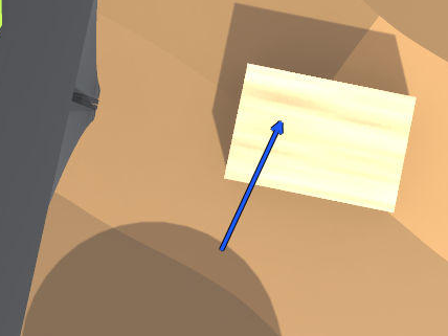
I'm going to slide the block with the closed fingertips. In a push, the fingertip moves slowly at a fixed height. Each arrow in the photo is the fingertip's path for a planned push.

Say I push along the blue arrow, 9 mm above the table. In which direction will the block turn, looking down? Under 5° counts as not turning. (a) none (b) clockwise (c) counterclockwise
b
